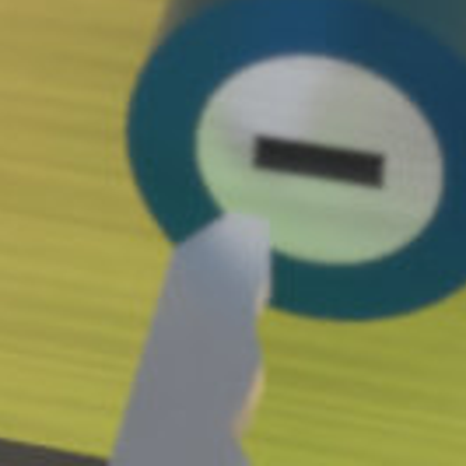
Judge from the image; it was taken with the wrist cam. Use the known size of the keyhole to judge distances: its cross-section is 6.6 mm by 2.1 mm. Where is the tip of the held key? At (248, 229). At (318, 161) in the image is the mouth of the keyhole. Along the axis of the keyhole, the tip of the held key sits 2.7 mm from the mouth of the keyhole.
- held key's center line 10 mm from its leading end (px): (207, 388)
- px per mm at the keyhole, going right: 20.2
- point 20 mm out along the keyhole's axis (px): (244, 458)
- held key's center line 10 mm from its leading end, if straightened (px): (208, 373)
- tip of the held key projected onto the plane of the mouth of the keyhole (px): (258, 194)
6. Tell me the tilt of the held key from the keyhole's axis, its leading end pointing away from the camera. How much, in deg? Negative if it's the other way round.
-5
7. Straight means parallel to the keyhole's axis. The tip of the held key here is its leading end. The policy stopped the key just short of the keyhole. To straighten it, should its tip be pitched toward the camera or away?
Its tip should be pitched away from the camera.
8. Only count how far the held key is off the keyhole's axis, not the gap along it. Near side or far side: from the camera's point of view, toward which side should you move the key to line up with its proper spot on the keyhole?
Near side
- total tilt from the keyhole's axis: 5 degrees
